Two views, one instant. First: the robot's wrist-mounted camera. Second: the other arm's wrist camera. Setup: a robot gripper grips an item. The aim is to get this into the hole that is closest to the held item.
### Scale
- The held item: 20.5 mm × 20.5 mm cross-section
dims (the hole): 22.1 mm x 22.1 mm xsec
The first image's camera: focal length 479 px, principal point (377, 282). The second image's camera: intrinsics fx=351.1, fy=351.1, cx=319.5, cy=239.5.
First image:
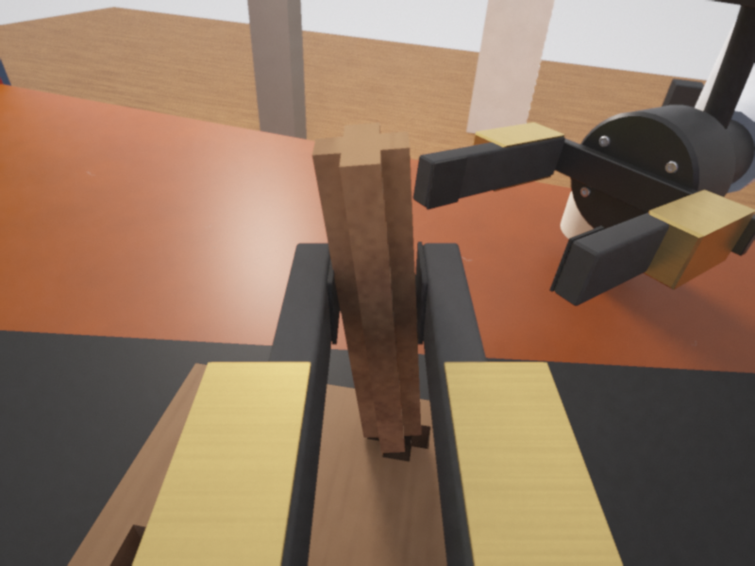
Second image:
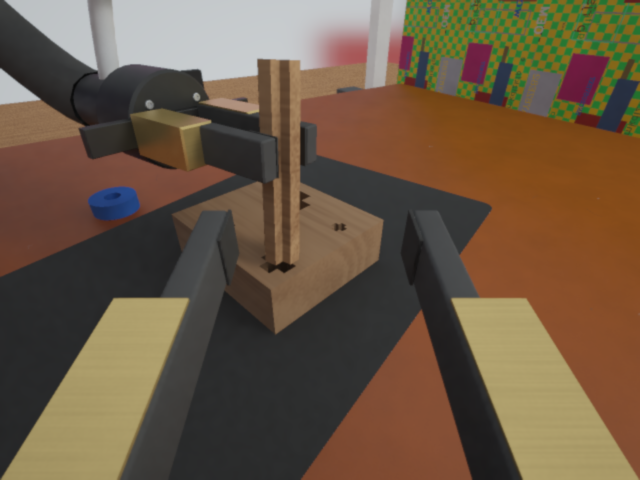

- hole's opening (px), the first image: (399, 432)
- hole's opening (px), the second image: (278, 261)

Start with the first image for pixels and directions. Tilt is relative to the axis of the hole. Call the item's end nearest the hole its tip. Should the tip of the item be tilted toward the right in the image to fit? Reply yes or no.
no
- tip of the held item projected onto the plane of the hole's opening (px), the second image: (282, 259)
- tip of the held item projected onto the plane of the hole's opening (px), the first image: (391, 430)
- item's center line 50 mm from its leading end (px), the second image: (280, 177)
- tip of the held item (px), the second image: (281, 256)

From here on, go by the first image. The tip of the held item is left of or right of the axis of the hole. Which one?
left

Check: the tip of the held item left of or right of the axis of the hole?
left
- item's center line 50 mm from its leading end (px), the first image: (381, 330)
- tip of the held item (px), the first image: (392, 426)
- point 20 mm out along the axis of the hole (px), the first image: (404, 396)

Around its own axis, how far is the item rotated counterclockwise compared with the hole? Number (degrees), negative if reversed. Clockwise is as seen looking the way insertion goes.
9

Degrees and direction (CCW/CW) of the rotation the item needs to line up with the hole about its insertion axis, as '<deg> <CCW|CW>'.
9 CW
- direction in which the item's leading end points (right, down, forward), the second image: [-0.03, 0.89, 0.45]

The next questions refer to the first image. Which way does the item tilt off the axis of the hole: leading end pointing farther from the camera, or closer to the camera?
farther
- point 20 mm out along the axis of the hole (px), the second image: (276, 234)

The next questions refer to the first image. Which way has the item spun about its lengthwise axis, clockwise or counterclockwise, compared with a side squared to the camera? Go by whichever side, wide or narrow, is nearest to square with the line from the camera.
clockwise
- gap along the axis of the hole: 0.0026 m
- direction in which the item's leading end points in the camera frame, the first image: [0.08, 0.76, 0.65]

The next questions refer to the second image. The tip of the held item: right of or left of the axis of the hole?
right

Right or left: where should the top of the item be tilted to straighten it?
left

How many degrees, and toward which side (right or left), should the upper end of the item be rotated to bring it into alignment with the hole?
3° to the left
